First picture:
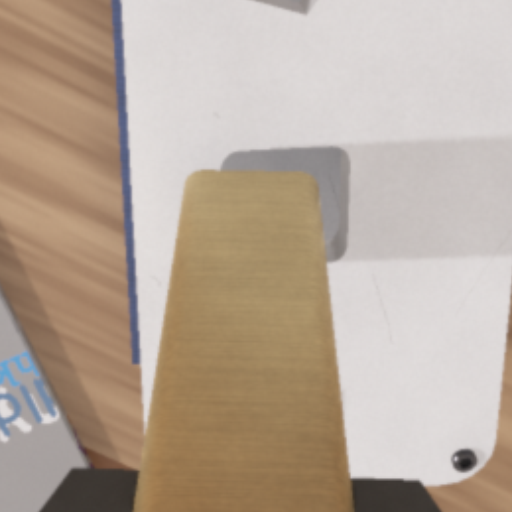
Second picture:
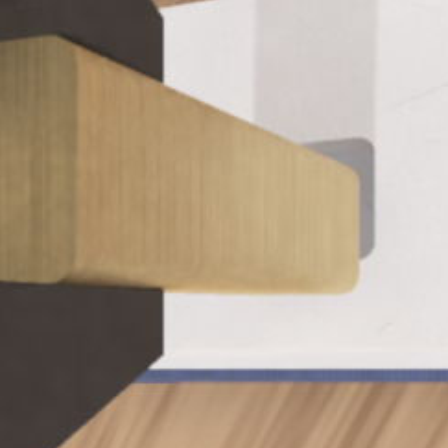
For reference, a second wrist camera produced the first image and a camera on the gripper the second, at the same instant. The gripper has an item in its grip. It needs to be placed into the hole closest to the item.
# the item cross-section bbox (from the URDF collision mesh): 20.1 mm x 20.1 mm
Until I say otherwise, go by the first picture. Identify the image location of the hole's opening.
(285, 208)

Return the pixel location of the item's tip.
(250, 231)

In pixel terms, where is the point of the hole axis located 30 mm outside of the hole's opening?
(315, 298)

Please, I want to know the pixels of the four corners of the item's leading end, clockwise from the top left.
(183, 169), (319, 171), (313, 292), (184, 288)

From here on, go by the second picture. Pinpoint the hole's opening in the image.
(313, 201)

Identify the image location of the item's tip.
(294, 231)

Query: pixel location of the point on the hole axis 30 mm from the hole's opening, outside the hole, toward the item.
(252, 158)

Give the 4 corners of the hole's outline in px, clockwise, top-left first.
(254, 147), (375, 135), (375, 259), (253, 265)

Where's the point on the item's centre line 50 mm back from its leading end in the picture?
(167, 205)

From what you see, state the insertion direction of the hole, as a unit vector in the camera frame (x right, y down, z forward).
[0.48, 0.12, 0.87]

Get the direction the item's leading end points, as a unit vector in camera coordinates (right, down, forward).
[0.48, 0.00, 0.88]

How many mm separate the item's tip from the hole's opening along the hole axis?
8.8 mm

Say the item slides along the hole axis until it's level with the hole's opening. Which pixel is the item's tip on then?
(310, 240)

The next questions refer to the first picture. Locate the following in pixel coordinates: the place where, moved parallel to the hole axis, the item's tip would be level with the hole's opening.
(244, 208)

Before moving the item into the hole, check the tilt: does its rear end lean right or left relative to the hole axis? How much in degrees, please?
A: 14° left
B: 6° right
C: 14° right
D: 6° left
D

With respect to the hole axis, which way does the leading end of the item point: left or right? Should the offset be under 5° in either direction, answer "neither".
right

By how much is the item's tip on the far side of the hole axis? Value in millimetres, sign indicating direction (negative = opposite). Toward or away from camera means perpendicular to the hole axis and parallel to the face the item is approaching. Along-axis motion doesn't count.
-2.0

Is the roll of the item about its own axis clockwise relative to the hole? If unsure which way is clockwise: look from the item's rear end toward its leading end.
yes

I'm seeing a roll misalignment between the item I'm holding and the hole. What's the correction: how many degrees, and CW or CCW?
2° CCW

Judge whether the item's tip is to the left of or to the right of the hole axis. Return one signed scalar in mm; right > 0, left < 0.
-6.3

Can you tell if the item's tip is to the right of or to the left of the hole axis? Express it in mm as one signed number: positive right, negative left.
-6.3
